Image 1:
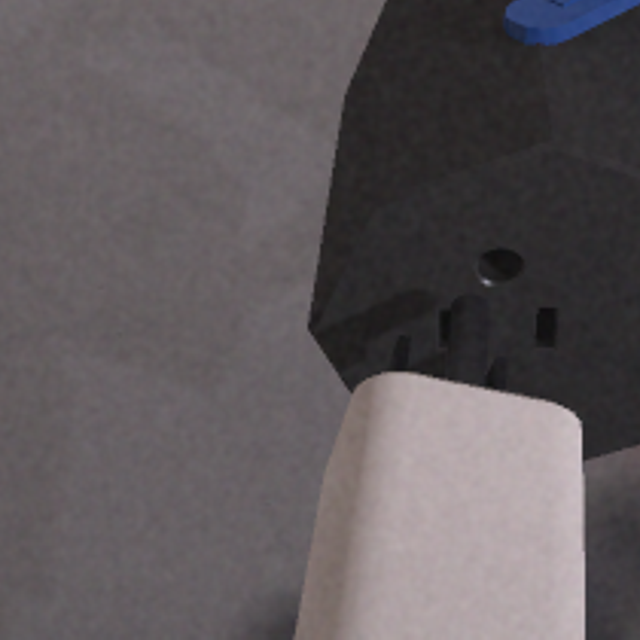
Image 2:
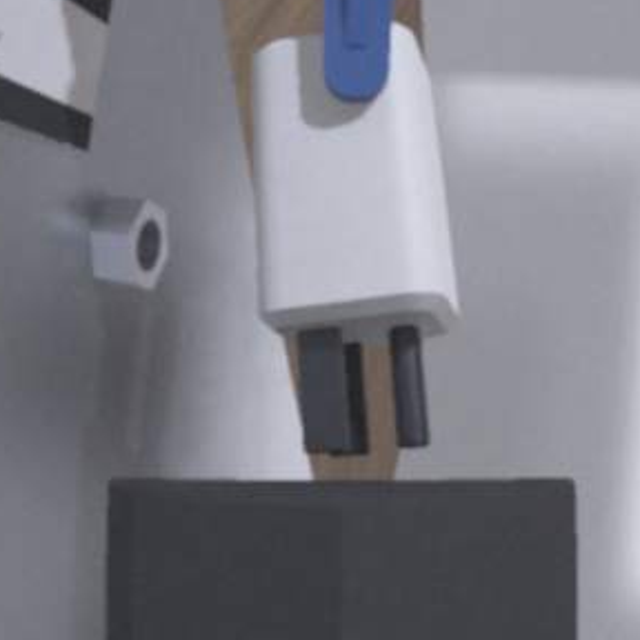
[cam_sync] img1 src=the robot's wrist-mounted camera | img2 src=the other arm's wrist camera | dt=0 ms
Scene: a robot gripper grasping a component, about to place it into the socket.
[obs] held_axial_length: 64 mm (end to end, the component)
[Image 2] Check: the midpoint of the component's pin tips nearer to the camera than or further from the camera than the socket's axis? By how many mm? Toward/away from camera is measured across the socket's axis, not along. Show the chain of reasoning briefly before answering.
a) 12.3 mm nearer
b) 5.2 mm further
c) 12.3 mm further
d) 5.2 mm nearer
Image 2: tip at [373, 451], socket at [386, 484]
Image 1: tip at [458, 334], socket at [498, 302]
Let g be the gap along the axis, d the offset away from image 2's camera, and s the offset to the right in image 2
s ≈ -1.7 mm
In image 2 it looks 4.9 mm out along the axis: 1.0 g + 0.04 d = 4.9
In image 1 it looks -5.3 mm across the axis (right is positive): -0.99 d + 0.11 s = -5.3
Solving: g = 4.7 mm, d = 5.2 mm
Answer: b
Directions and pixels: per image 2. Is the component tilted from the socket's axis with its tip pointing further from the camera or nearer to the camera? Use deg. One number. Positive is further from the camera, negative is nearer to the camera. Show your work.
If it were straight, the component would be seen about 90° from end-on
It's seen about 93° from end-on
Its rear end leans 93 - 90 = 3° further from the camera, so its tip points nearer to the camera
Answer: -3
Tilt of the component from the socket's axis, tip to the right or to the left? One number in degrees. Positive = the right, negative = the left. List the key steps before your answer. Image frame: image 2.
Tip at [373, 451]
50 mm back along its center line: [349, 137]
If it were straight, that would be at [370, 129]
The difference has a component of 21.8 px to the left
At about 6.22 px/mm, that's 21.8 / 6.22 = 3.5 mm
Its rear end leans asin(3.5 / 50) = 4° that way, so its tip points to the right
Answer: 4
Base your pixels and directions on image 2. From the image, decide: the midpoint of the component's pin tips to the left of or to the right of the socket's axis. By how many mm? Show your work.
Tip at [373, 451], socket at [386, 484]
Gap along the axis ≈ 4.7 mm
Pushed straight in, it lands at [373, 483]
Its miss has a component of 12.1 px to the left
Scale that way ≈ 7.21 px/mm
Offset = 12.1 / 7.21 = 1.7 mm
Answer: 1.7 mm left
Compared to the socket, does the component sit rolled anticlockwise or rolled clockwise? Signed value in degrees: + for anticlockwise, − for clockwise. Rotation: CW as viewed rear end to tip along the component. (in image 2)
-15
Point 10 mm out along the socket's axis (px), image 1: [500, 355]
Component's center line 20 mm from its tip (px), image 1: [447, 460]
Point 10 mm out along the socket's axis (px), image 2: [385, 413]
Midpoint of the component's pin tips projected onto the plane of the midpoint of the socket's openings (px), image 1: [457, 310]
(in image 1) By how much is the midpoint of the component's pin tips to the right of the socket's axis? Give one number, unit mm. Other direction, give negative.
-5.2
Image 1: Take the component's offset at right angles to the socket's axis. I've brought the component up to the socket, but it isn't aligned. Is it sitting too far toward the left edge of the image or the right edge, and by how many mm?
The left edge, 5.2 mm
